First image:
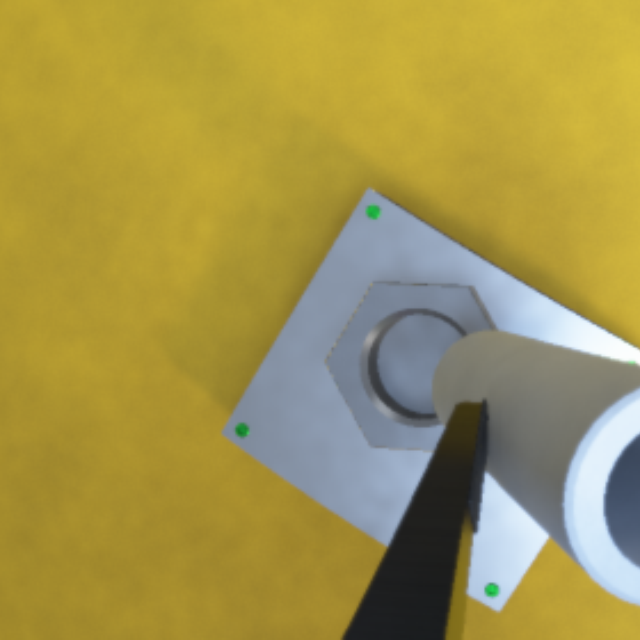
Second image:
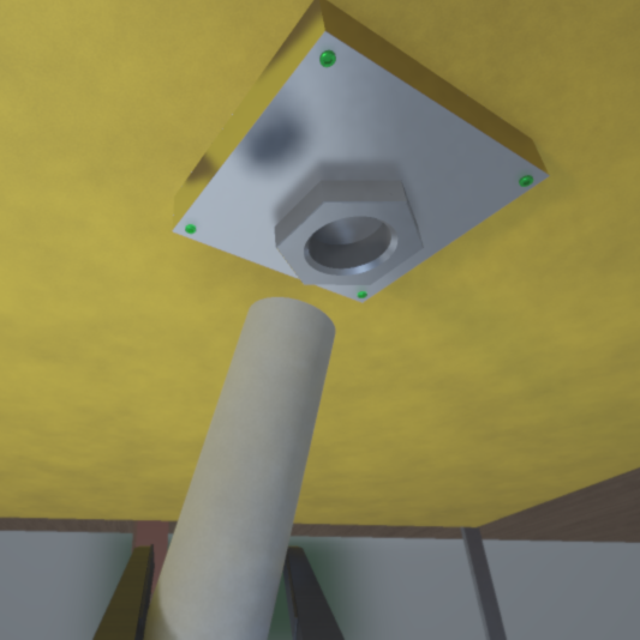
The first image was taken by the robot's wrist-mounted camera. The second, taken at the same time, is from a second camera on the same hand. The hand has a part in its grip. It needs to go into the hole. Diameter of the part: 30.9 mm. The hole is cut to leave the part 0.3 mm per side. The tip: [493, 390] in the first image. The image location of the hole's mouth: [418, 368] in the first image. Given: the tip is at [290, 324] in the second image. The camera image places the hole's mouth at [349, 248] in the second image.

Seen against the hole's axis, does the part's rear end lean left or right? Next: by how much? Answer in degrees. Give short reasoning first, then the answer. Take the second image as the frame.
Tip at [290, 324]
50 mm back along its center line: [252, 461]
If it were straight, that would be at [303, 468]
The difference has a component of 48.5 px left
At about 3.35 px/mm, that's 48.5 / 3.35 = 14.5 mm
Its rear end leans asin(14.5 / 50) = 17° that way, so its tip points right
So: left, 17°
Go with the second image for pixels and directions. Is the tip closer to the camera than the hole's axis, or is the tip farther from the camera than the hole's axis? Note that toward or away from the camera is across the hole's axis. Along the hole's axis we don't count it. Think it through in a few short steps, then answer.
Tip at [290, 324], hole at [349, 248]
Gap along the axis ≈ 35.4 mm
Pushed straight in, it lands at [284, 245]
Its miss has a component of 12.3 px closer to the camera
Scale that way ≈ 1.64 px/mm
Offset = 12.3 / 1.64 = 7.5 mm
So: closer
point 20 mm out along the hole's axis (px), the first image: [404, 374]
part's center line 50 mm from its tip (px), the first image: [542, 419]
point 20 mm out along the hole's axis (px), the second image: [357, 290]
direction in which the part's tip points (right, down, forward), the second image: [0.30, -0.81, 0.51]
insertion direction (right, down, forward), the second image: [0.00, -0.85, 0.53]
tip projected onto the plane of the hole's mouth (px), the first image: [506, 376]
